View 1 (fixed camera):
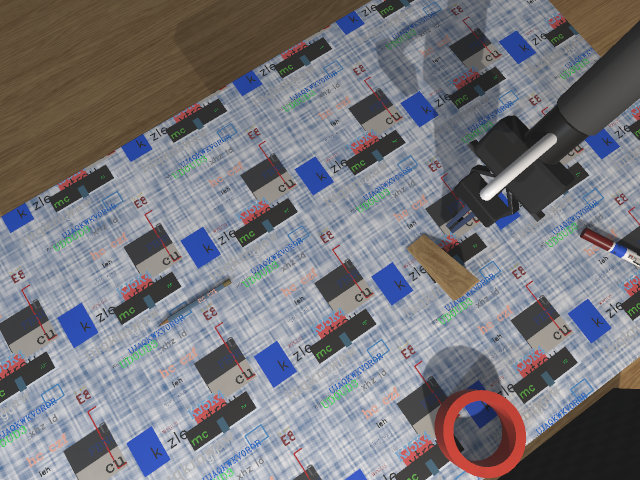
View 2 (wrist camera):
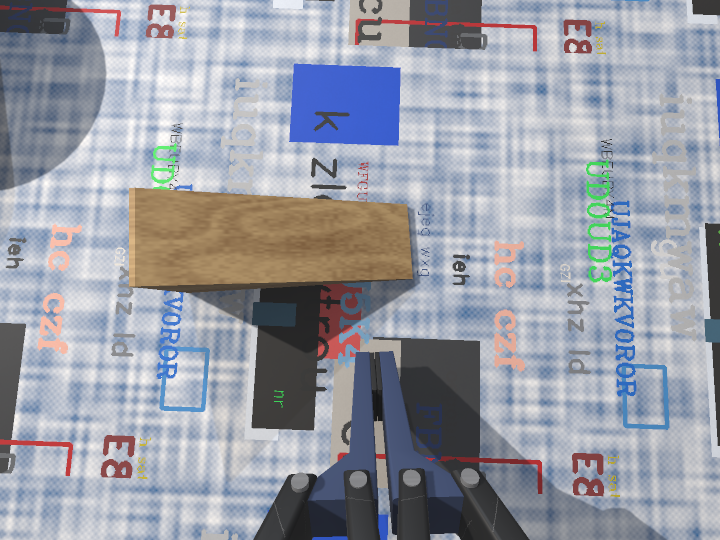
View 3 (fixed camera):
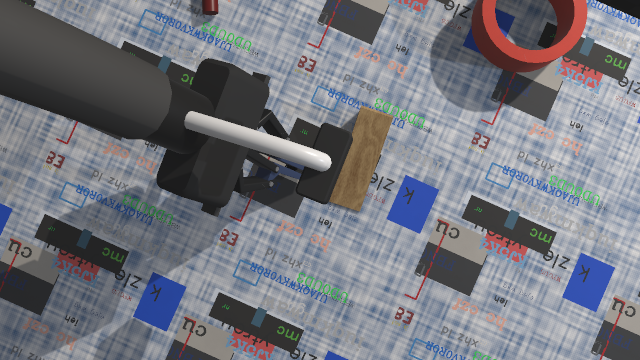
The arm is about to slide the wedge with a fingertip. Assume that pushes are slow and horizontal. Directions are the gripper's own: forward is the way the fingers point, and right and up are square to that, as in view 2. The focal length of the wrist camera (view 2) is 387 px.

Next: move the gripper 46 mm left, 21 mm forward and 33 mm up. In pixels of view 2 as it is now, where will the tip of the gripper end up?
(260, 272)

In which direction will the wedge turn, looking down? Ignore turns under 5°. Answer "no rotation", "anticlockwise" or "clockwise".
no rotation

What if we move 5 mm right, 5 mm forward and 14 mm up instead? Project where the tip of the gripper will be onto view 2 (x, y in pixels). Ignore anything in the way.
(386, 331)

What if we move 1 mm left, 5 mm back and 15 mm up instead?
(371, 344)

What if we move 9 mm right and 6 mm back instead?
(399, 377)

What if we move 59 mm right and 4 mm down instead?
(520, 371)
